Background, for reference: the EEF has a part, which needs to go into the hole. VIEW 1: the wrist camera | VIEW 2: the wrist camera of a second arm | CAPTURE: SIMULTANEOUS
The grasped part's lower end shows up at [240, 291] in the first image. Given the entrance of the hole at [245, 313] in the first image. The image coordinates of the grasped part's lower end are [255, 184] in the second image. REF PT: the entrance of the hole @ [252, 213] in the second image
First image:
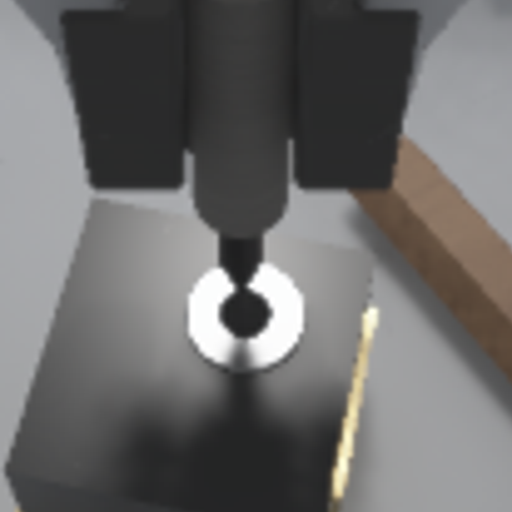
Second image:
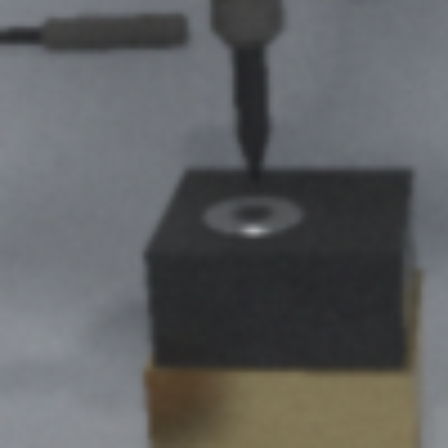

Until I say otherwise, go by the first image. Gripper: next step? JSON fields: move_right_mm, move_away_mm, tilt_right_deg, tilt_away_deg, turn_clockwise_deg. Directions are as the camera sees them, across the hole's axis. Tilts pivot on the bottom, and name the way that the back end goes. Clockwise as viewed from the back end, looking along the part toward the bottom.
{"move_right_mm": 0.6, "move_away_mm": -0.6, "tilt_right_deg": 0, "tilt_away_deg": 0, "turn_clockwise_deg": 0}
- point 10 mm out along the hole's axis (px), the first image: [245, 280]
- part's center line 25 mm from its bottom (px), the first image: [240, 197]
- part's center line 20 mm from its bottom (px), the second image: [249, 64]
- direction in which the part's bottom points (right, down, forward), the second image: [0.03, 0.90, 0.43]
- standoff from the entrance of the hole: 5.3 mm
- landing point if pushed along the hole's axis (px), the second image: [257, 214]
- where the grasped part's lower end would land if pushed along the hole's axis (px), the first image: [240, 309]
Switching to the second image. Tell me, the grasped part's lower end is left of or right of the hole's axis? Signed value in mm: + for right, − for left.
0.7
